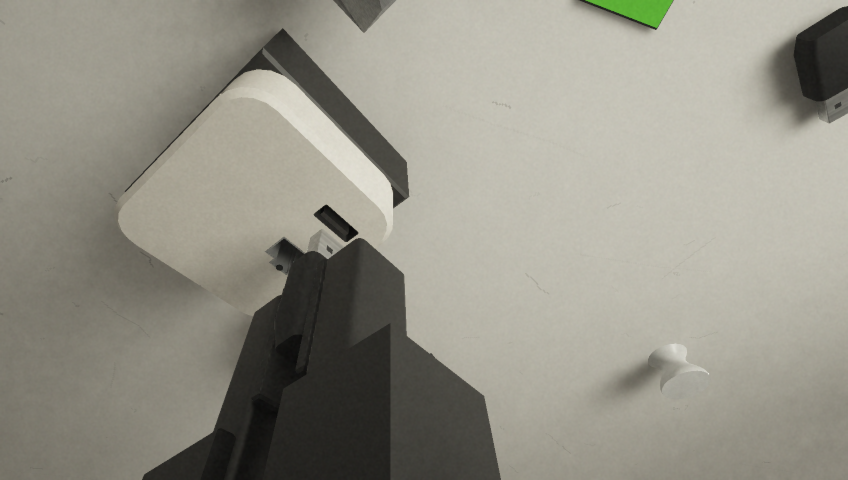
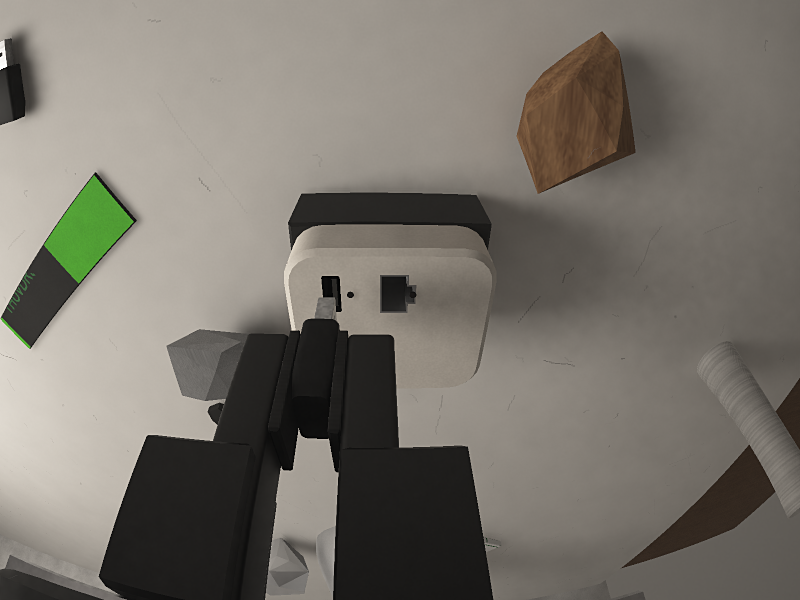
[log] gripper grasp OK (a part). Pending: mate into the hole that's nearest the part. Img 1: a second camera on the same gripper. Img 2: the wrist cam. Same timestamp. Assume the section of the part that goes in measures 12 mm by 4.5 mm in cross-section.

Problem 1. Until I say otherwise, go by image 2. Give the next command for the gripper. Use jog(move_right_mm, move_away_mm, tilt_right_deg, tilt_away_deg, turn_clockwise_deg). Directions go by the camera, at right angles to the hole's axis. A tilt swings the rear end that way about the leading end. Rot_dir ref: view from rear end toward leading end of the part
jog(0.0, 0.3, 0, 0, 0)
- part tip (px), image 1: (333, 246)
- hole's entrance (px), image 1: (336, 224)
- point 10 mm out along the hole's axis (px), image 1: (332, 246)
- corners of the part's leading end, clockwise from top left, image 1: (309, 237), (322, 227), (356, 256), (343, 264)
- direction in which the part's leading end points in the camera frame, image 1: [-0.05, -0.58, 0.81]
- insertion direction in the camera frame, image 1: [-0.05, -0.58, 0.81]
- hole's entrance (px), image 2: (331, 294)
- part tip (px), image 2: (328, 315)
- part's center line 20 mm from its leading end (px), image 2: (320, 367)
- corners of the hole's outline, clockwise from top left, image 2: (320, 275), (339, 275), (341, 312), (324, 312)
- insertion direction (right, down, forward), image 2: [-0.05, -0.58, 0.81]
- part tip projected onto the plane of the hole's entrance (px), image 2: (331, 293)
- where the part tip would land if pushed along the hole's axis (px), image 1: (337, 224)
